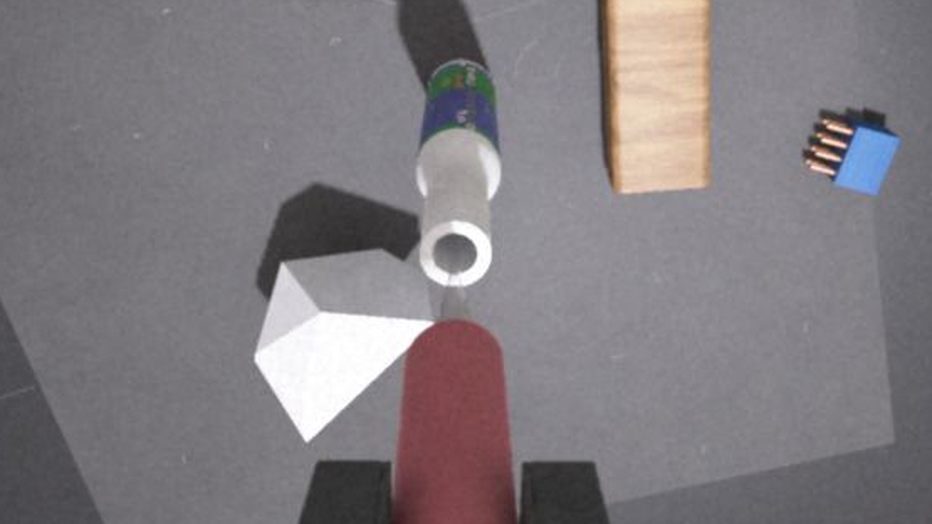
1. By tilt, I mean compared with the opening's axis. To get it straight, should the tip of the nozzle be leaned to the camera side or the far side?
Lean it 1.9° to the camera side.
